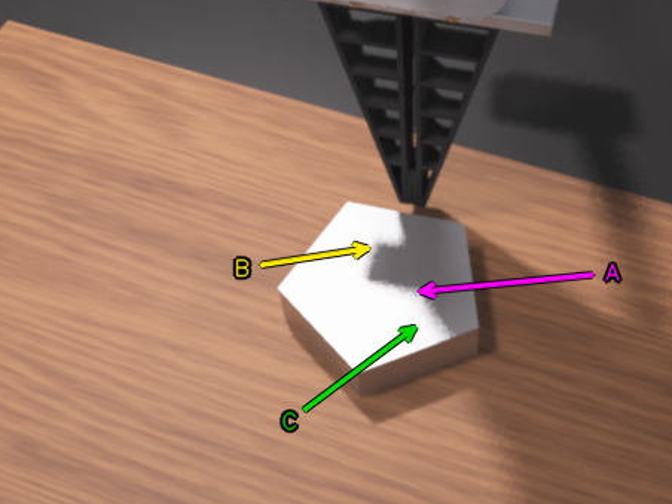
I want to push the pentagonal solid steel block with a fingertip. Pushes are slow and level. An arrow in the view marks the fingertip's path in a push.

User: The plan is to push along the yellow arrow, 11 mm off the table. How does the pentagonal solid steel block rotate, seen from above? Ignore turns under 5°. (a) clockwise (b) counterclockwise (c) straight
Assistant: a
